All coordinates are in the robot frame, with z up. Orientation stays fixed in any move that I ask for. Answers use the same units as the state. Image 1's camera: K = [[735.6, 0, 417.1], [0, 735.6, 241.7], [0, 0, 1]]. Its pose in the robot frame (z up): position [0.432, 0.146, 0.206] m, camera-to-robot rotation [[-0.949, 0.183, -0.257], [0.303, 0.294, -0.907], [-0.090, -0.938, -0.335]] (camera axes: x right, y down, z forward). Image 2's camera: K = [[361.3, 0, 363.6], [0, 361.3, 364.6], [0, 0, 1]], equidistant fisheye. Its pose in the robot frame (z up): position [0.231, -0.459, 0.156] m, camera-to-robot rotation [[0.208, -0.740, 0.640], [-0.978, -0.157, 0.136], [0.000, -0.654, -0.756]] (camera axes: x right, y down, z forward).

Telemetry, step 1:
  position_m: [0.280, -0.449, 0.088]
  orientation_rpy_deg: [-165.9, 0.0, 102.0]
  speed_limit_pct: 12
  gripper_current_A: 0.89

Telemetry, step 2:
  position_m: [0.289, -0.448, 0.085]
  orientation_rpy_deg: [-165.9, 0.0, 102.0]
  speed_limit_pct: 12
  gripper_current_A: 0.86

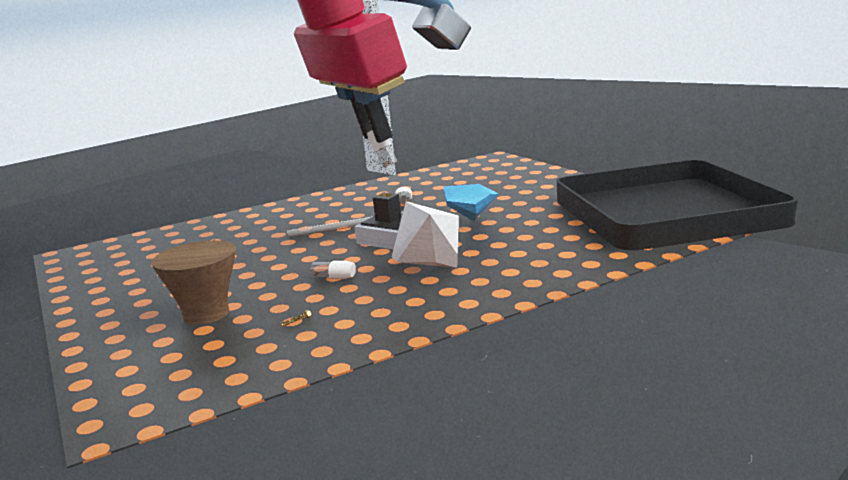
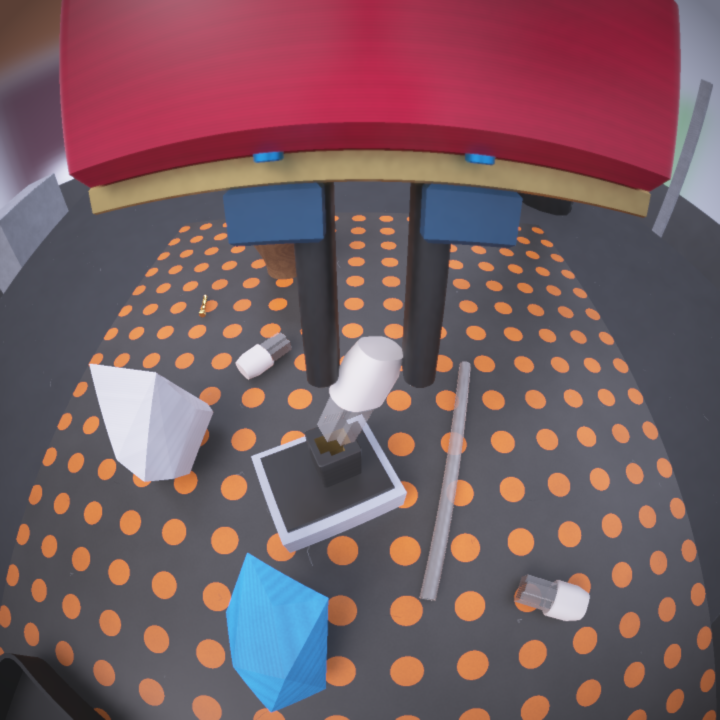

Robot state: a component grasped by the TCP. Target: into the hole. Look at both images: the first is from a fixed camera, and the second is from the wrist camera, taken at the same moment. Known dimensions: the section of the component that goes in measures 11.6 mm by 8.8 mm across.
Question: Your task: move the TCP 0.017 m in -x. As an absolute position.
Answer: [0.272, -0.448, 0.085]

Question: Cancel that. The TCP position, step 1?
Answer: [0.280, -0.449, 0.088]

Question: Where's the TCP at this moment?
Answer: [0.289, -0.448, 0.085]
